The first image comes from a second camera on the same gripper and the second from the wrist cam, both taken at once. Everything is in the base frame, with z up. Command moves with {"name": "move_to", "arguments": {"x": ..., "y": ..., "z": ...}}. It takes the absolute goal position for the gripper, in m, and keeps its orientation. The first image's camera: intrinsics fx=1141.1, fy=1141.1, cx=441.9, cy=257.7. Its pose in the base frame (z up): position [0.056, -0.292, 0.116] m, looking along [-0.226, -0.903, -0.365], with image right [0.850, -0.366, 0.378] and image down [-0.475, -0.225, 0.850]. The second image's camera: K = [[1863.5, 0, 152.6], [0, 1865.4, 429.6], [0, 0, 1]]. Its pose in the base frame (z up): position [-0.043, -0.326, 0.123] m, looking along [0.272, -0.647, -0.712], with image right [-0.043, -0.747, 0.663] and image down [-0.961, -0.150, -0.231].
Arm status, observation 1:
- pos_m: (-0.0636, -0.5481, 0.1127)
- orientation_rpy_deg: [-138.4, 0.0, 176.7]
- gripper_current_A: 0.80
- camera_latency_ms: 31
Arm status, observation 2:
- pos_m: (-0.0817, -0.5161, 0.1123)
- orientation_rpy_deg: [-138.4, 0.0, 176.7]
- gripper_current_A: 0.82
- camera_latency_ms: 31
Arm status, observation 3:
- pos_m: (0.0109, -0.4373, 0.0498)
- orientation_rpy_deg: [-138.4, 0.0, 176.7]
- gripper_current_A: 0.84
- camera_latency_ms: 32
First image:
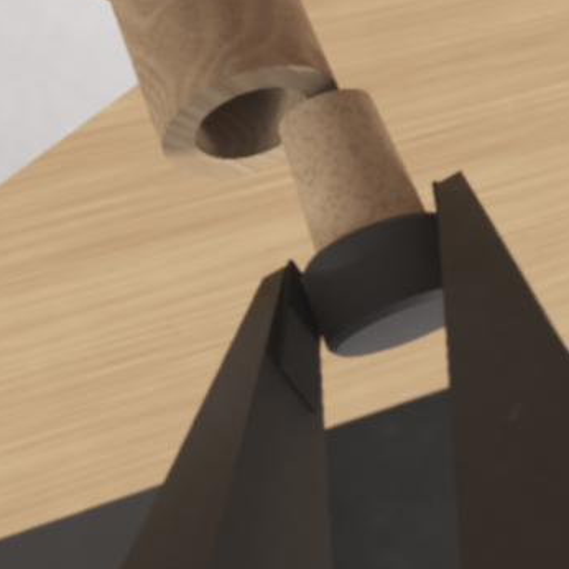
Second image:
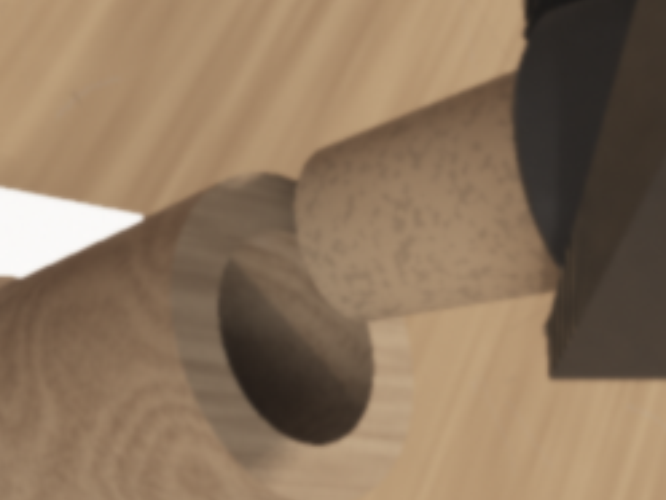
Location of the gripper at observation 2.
(-0.0817, -0.5161, 0.1123)
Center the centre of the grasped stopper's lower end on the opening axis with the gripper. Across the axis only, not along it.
{"name": "move_to", "arguments": {"x": 0.0017, "y": -0.4324, "z": 0.0498}}
